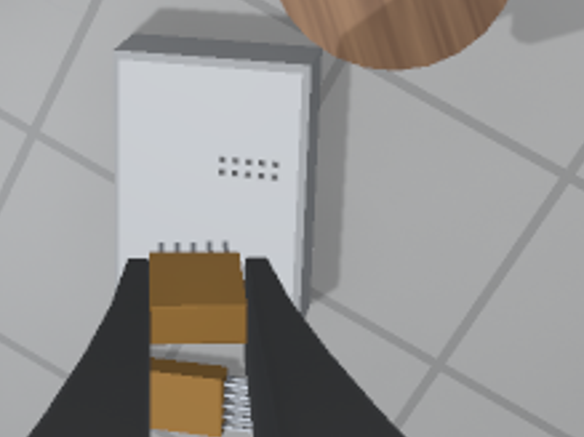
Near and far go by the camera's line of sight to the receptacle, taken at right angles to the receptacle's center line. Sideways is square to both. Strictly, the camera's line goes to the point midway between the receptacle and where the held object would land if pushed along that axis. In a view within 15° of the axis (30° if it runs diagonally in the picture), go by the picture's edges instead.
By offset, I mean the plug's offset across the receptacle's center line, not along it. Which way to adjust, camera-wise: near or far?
Far.

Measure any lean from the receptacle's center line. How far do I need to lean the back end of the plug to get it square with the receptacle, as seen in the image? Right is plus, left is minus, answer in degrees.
-14°

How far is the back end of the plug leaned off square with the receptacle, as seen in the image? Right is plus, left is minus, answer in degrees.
14°
